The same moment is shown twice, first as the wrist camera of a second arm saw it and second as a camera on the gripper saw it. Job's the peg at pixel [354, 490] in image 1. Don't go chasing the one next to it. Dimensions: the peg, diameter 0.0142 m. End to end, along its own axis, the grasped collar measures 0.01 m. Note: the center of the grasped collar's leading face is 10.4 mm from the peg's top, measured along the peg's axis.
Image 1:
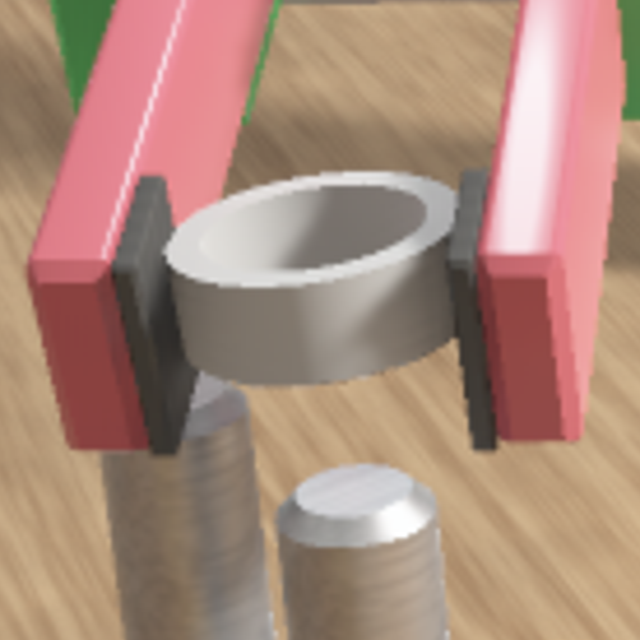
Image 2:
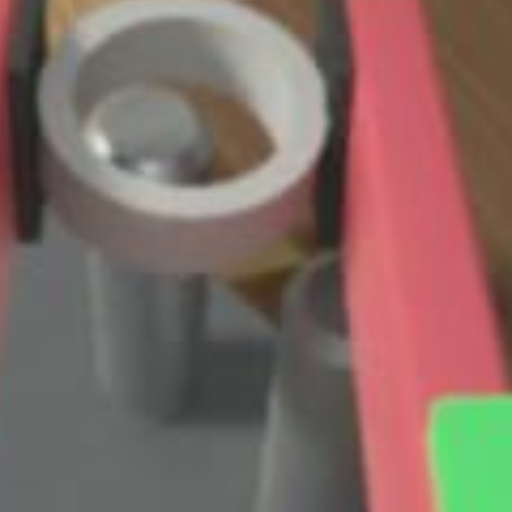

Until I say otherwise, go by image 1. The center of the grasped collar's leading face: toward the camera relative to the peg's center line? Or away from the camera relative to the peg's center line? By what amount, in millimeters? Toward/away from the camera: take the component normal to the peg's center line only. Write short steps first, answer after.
Image 1: leading end at (332, 326), peg at (354, 490)
Image 2: leading end at (175, 161), peg at (148, 124)
Let g be the gap along the axis, d the offset away from image 1's camera, and s the offset to the right in image 1
s ≈ -0.5 mm
In image 1 it looks 15.1 mm out along the axis: 0.9 g + 0.44 d = 15.1
In image 2 it looks -3.6 mm out along the axis: 0.61 g - 0.78 d - 0.13 s = -3.6
Solving: g = 10.5 mm, d = 12.9 mm
=> Away, 12.9 mm

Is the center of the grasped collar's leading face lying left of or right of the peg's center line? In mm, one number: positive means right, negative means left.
-0.5

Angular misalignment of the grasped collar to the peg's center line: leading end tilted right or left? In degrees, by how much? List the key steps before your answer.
Leading end at (332, 326)
10 mm back along its center line: (314, 225)
If it were straight, that would be at (322, 224)
The difference has a component of 8.0 px left
At about 11.41 px/mm, that's 8.0 / 11.41 = 0.7 mm
Its tail end leans asin(0.7 / 10) = 4° that way, so its leading end points right
=> Right, 4°
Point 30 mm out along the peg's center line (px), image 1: (322, 176)
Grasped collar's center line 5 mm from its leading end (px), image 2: (179, 130)
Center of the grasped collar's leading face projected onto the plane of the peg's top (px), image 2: (175, 221)
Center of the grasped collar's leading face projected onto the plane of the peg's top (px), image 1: (342, 429)
